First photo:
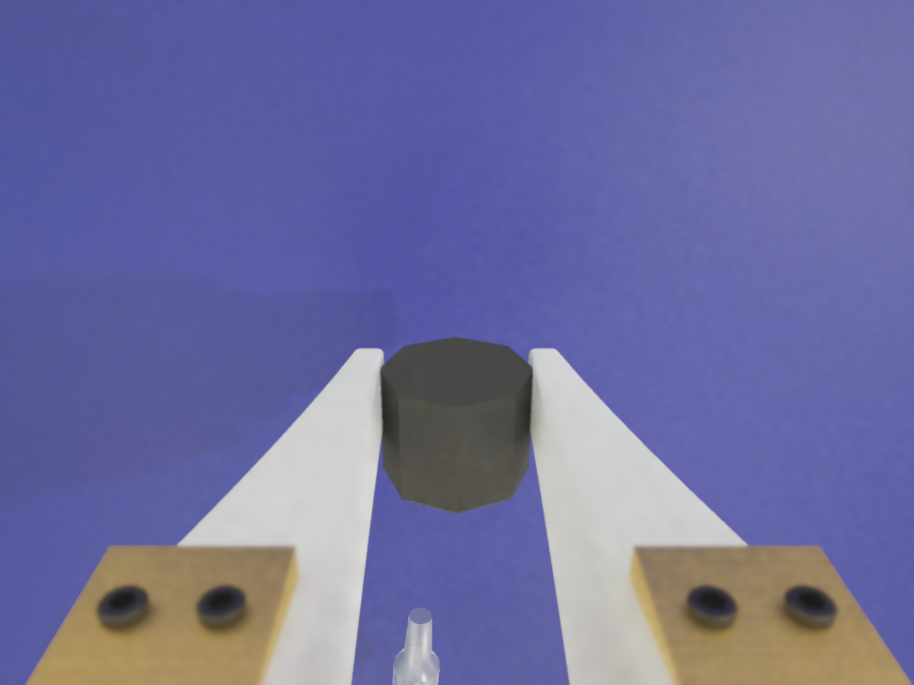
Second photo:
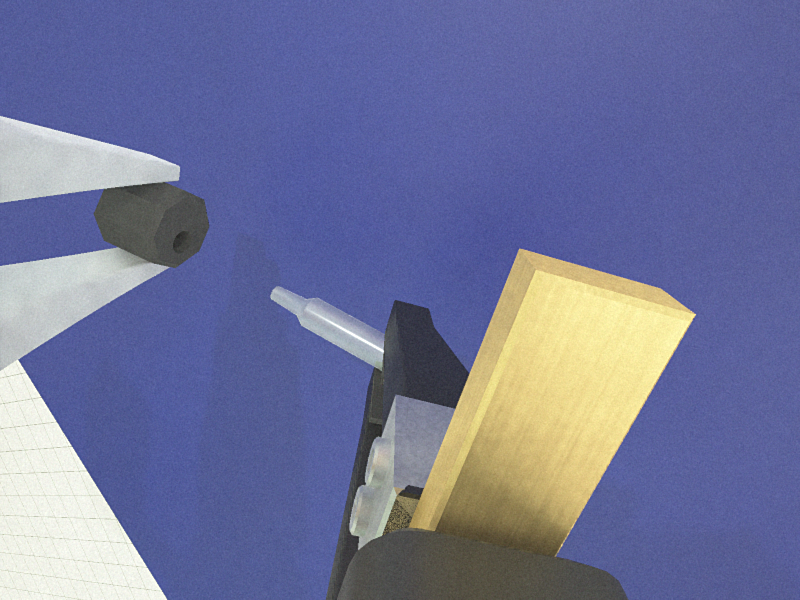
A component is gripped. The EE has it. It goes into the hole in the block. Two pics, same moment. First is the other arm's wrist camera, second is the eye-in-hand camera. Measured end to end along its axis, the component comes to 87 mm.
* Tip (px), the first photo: (420, 615)
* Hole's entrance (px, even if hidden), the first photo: (437, 474)
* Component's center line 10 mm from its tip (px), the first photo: (417, 652)
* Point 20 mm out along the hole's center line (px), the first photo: (437, 559)
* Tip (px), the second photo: (275, 292)
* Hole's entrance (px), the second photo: (182, 242)
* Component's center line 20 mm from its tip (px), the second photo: (328, 322)
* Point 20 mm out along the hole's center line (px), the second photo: (232, 264)
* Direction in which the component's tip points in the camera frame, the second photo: [-0.87, -0.45, 0.22]
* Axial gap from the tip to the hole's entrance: 35.9 mm
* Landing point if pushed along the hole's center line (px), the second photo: (184, 251)
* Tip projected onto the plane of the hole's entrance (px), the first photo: (417, 470)

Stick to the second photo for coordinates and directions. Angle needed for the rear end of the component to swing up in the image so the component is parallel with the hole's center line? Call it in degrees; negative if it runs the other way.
4

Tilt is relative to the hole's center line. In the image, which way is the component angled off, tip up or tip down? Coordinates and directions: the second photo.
Tip up

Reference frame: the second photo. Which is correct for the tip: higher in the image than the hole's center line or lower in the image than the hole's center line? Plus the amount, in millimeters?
2.6 mm lower

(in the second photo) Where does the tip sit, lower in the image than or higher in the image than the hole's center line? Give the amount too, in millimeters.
2.6 mm lower

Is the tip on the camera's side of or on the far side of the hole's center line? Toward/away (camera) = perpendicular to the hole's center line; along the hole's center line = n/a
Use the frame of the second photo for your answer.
Far side
